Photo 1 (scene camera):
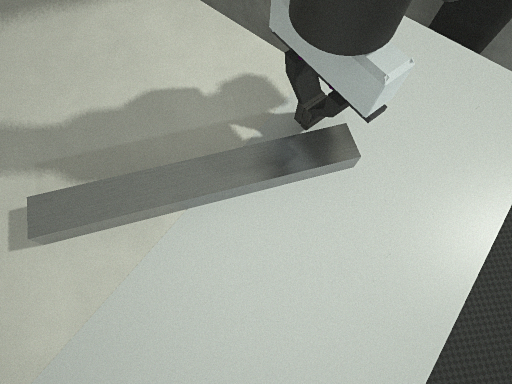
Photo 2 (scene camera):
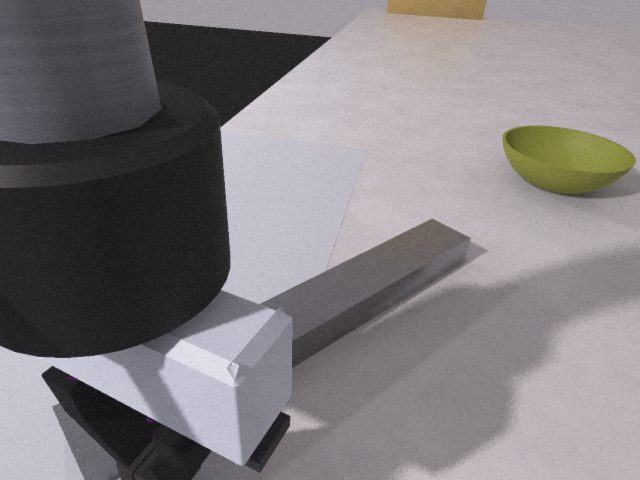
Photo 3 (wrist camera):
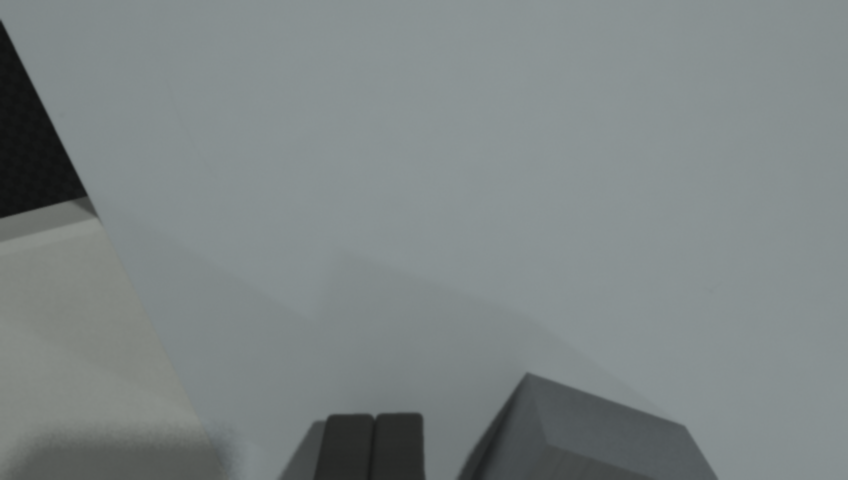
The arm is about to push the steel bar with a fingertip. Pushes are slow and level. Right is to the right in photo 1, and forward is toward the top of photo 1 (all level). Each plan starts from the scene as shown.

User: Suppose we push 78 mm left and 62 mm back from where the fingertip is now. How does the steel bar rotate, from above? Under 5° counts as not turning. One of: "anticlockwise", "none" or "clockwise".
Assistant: clockwise

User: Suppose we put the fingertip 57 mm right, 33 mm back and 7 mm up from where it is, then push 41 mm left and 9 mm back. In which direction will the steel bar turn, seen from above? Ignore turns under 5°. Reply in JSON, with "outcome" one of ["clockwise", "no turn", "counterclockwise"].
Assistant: {"outcome": "no turn"}
